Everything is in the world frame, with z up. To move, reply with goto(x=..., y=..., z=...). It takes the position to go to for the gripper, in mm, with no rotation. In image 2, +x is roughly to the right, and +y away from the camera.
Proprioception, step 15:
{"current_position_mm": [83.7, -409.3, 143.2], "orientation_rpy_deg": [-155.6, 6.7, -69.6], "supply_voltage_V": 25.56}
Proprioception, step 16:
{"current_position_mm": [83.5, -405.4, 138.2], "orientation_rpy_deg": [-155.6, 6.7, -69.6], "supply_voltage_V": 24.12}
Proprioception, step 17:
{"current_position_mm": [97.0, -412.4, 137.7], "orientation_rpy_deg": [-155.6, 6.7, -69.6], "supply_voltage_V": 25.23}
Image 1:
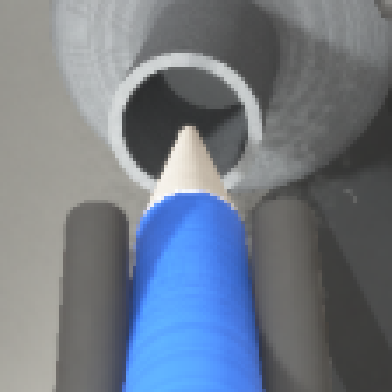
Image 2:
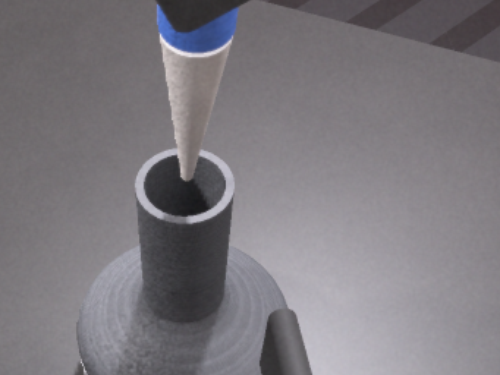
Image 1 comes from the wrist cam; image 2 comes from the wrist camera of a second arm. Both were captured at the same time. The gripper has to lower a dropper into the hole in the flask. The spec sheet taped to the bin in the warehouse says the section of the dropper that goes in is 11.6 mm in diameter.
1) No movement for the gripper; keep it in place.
goto(x=97.0, y=-412.4, z=137.7)
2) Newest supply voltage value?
25.23 V
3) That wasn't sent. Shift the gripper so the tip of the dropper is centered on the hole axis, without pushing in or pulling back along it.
goto(x=96.4, y=-411.5, z=137.7)
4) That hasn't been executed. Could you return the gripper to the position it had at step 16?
goto(x=83.5, y=-405.4, z=138.2)
